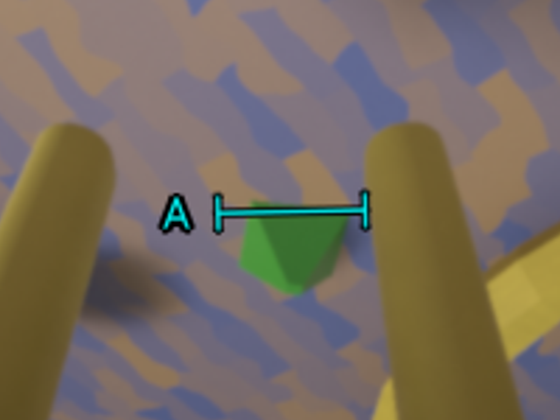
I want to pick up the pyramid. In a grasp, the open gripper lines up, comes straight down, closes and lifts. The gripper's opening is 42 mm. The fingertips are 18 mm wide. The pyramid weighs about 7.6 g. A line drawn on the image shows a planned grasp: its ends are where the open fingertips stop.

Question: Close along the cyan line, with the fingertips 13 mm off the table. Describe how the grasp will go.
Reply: The fingers miss it, and close on air.
